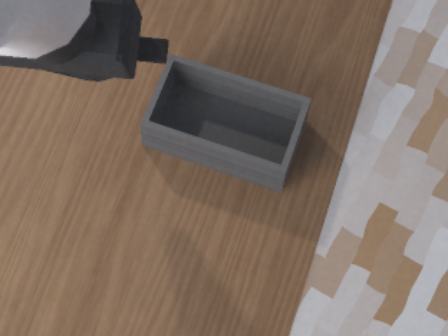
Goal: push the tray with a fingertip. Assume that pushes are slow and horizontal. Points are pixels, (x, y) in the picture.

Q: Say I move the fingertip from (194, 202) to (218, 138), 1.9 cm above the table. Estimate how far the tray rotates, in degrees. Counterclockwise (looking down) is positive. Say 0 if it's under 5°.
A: 0
